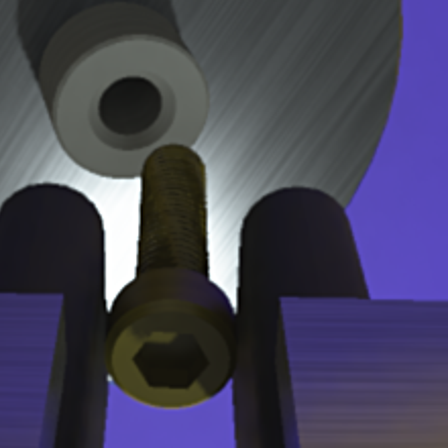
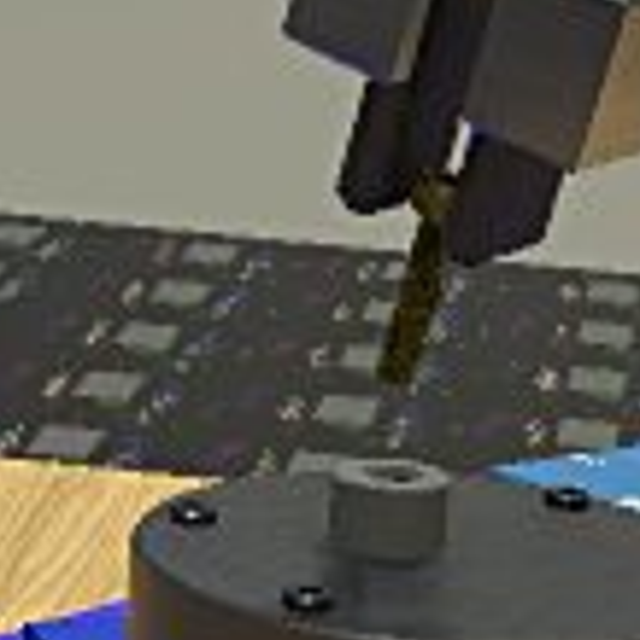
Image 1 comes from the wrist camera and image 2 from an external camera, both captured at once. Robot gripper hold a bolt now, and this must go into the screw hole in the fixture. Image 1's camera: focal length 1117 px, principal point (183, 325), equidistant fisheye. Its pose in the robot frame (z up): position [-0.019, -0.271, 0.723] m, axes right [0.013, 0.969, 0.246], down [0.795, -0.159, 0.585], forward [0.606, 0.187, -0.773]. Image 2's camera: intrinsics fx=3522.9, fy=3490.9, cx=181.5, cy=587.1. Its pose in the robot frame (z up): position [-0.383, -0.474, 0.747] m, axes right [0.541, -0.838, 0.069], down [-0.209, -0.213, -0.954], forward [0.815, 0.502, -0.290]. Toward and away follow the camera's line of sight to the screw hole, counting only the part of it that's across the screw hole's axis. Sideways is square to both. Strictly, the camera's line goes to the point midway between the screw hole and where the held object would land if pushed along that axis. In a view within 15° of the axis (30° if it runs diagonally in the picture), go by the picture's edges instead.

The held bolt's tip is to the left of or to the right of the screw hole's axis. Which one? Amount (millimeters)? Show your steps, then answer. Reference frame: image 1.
Tip at (173, 171), screw hole at (132, 110)
Gap along the axis ≈ 13.3 mm
Pushed straight in, it lands at (142, 109)
Its miss has a component of 9.0 px right
Scale that way ≈ 9.86 px/mm
Offset = 9.0 / 9.86 = 0.9 mm
Answer: 0.9 mm right

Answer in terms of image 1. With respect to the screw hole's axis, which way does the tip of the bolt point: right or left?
Right

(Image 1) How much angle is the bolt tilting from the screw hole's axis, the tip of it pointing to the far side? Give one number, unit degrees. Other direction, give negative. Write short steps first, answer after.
Tip at (173, 171)
20 mm back along its center line: (171, 285)
If it were straight, that would be at (235, 294)
The difference has a component of 30.8 px to the near side
At about 10.27 px/mm, that's 30.8 / 10.27 = 3.0 mm
Its rear end leans asin(3.0 / 20) = 9° that way, so its tip points to the far side
Answer: 9
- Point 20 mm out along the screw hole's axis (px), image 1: (180, 209)
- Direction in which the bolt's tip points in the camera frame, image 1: [0.00, -0.55, 0.83]
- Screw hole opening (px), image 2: (392, 473)
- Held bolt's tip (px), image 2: (394, 378)
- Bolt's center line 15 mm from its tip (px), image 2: (423, 280)
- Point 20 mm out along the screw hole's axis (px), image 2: (404, 332)
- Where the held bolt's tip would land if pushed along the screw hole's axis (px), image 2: (385, 471)

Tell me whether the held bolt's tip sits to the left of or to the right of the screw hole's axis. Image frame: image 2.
Left
